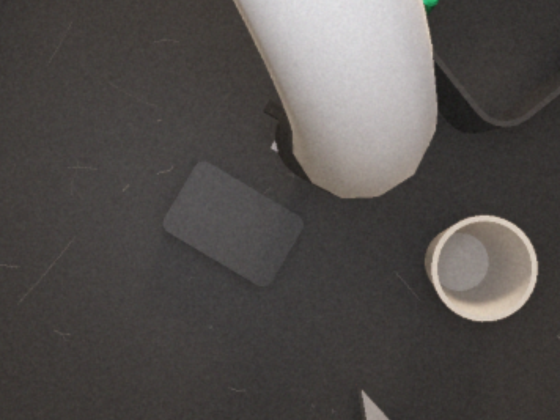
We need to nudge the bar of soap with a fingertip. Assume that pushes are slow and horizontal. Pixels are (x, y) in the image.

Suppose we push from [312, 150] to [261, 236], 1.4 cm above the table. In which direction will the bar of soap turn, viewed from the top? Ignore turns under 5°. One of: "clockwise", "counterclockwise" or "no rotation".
clockwise

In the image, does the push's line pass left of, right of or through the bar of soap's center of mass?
Right of it

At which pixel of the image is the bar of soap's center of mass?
[232, 223]

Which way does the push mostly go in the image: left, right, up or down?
down
